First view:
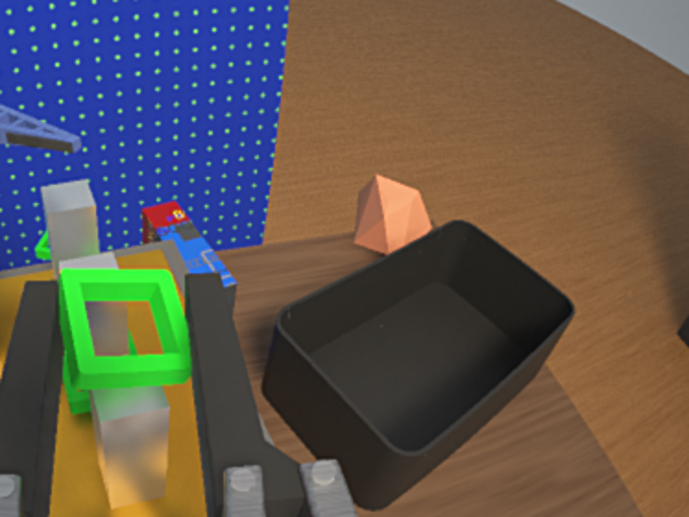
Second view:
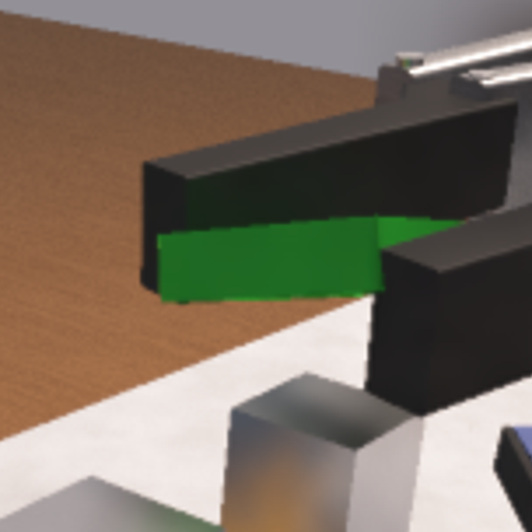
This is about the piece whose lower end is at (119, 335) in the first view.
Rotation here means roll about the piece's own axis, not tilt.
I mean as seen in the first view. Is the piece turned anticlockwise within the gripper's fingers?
Yes
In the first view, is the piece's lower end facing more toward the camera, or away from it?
Away
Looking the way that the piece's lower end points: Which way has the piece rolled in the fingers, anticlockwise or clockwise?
Anticlockwise
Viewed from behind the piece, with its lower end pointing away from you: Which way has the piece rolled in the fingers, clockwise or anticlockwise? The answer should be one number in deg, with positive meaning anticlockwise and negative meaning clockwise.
11
